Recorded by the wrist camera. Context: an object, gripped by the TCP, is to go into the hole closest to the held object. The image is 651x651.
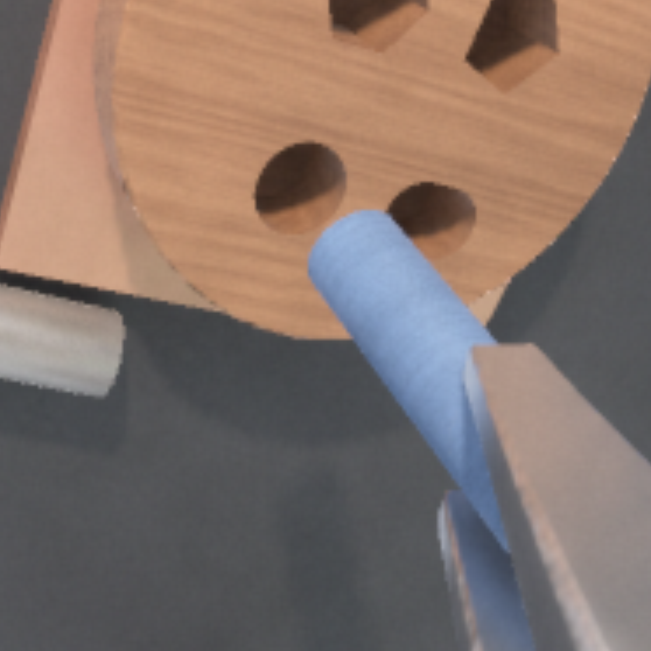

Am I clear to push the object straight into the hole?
Not yet. Swing the object's rear end 9 degrees left and 13 degrees up in the image, pivoting on its leading end. Then slide it straight in.
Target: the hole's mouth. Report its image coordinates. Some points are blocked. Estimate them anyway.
(300, 189)
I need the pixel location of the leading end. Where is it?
(352, 252)
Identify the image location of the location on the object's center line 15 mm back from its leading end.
(406, 321)
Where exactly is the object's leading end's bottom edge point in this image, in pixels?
(341, 291)
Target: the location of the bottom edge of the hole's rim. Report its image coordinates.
(296, 234)
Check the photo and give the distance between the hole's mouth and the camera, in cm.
17.1 cm
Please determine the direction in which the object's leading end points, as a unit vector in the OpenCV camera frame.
[-0.34, -0.71, 0.61]
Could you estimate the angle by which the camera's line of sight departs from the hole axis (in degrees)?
29
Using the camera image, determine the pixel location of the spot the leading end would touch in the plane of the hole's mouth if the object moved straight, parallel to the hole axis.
(299, 190)
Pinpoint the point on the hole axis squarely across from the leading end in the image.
(353, 250)
